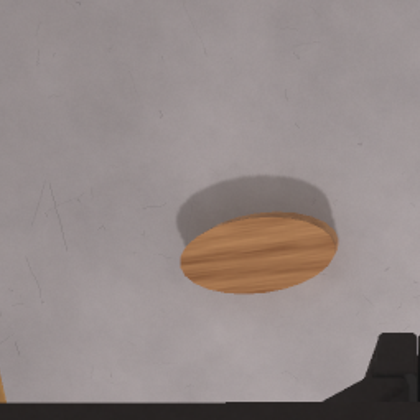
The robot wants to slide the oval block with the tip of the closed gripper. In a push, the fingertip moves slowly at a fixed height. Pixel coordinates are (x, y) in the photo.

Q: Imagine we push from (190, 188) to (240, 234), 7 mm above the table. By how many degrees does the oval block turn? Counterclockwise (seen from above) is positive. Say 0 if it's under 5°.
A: 0
